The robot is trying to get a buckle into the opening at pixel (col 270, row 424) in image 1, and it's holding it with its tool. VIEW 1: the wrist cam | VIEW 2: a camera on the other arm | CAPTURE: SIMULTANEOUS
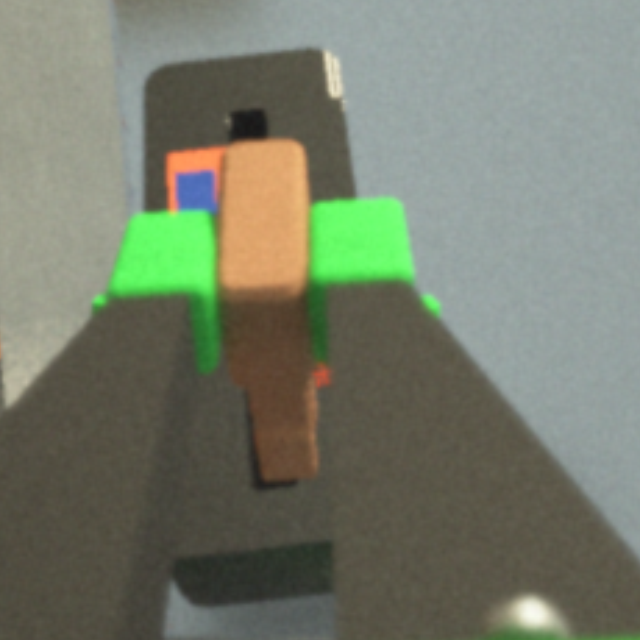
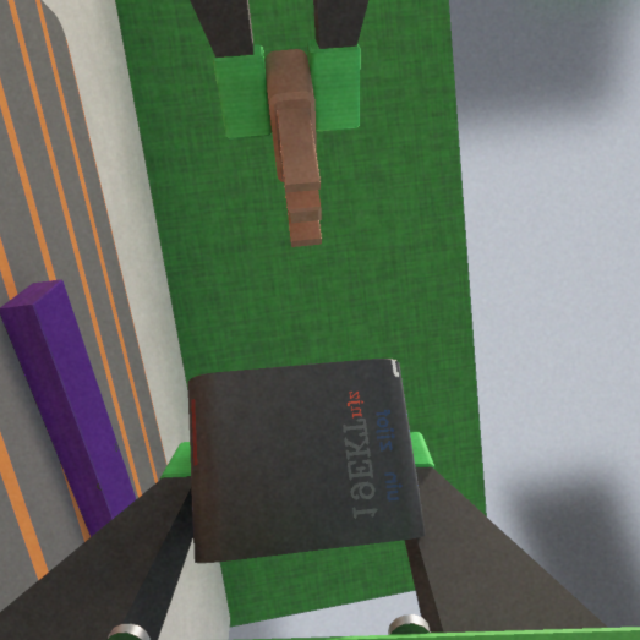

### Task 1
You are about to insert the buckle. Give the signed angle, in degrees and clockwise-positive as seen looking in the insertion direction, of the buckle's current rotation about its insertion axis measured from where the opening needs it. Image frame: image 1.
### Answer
+3°
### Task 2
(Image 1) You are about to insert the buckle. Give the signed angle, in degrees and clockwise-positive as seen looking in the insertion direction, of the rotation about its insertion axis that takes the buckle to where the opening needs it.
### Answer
-3°
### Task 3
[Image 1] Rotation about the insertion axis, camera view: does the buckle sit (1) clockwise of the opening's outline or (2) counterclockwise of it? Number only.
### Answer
1
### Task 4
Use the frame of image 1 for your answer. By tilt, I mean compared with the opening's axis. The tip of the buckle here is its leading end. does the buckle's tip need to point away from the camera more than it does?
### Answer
yes
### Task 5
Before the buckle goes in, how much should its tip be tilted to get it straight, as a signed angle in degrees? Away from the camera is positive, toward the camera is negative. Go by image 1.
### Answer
+12°
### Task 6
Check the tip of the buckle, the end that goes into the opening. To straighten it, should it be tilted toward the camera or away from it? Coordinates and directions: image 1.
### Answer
Away from it
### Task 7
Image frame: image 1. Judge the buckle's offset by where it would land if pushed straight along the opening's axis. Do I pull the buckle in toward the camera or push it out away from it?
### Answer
Push it out away from the camera, 13 mm.
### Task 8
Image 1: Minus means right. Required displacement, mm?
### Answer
3 mm
